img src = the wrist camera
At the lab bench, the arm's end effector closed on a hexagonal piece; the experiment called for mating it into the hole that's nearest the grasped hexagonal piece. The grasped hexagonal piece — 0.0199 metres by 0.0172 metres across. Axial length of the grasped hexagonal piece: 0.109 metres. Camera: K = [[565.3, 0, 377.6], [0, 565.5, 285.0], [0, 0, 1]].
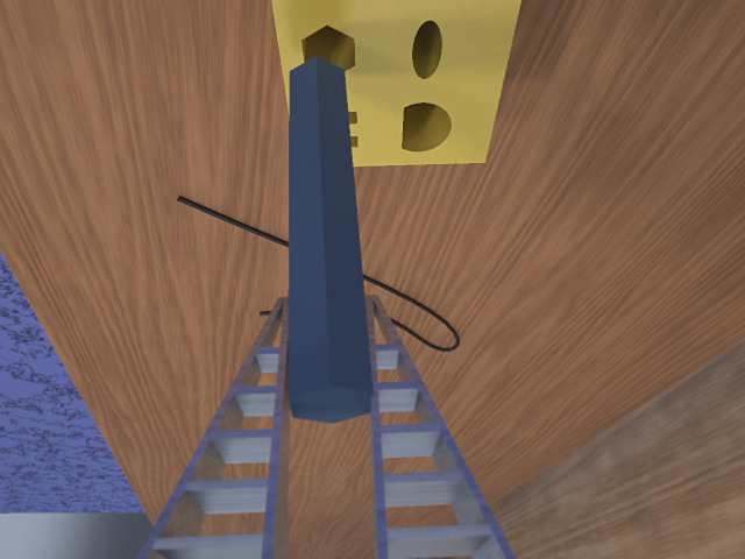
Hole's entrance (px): (329, 53)
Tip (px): (318, 84)
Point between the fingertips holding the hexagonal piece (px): (328, 300)
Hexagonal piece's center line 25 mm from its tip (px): (320, 136)
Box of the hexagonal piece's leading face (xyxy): [289, 57, 345, 108]
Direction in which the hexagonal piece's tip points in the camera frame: [-0.09, -0.82, 0.57]
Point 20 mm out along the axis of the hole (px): (328, 90)
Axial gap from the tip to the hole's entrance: 17.9 mm
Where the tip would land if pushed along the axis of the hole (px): (318, 50)
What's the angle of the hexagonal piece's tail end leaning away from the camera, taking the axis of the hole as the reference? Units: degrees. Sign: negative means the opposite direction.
-1
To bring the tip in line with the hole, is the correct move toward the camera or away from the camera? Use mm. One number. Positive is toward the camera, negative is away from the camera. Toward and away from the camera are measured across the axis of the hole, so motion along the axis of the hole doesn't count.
-0.8
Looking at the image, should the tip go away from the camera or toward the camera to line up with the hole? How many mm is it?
Away, 0.8 mm
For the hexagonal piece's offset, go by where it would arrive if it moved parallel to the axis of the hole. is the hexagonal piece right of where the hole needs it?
no
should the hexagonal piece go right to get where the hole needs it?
yes
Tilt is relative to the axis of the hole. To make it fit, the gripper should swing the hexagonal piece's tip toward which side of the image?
Right
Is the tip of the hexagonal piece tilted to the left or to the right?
The tip is tilted to the left.
